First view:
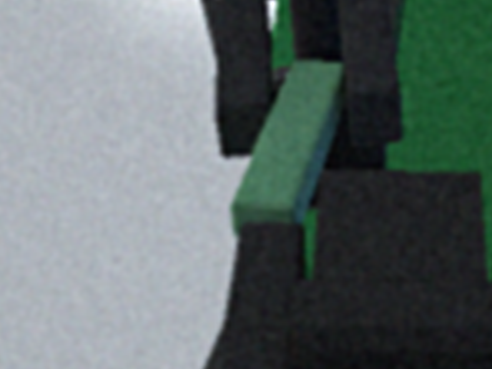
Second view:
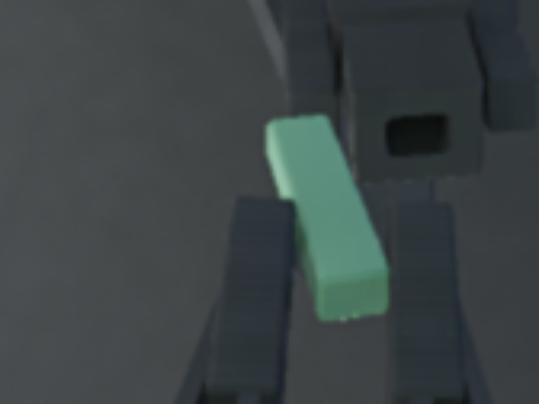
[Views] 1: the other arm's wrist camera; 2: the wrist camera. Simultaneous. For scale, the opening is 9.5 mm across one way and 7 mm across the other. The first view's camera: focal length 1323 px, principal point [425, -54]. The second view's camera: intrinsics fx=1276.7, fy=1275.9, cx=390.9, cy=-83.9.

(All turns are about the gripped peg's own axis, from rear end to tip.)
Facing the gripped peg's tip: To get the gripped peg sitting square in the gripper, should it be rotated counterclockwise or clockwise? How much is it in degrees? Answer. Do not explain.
counterclockwise, 1°
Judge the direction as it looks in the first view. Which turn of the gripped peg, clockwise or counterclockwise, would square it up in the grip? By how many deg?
counterclockwise, 1°
